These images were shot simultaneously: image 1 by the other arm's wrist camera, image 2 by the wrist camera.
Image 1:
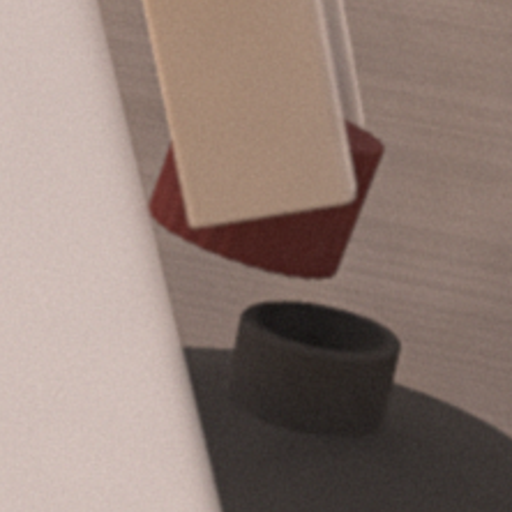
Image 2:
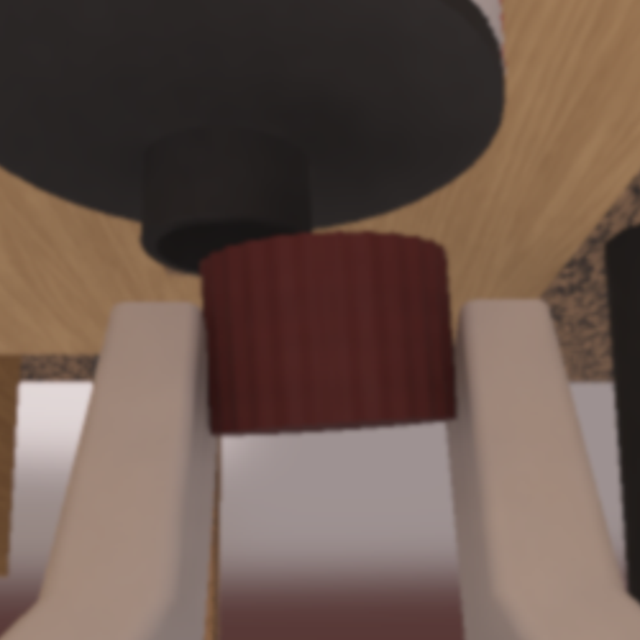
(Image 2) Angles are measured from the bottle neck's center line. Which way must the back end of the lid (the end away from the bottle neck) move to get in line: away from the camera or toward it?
Toward it
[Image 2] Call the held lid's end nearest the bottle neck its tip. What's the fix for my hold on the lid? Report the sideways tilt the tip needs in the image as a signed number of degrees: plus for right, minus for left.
3.7°
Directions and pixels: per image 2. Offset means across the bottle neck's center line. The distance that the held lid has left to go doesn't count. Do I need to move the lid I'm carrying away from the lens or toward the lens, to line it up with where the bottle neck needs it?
I need to move it away from the lens.
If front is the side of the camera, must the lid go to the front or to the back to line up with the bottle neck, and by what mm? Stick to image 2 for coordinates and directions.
To the back, 10.9 mm.
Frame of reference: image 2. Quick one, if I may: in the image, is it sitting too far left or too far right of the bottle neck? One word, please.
right
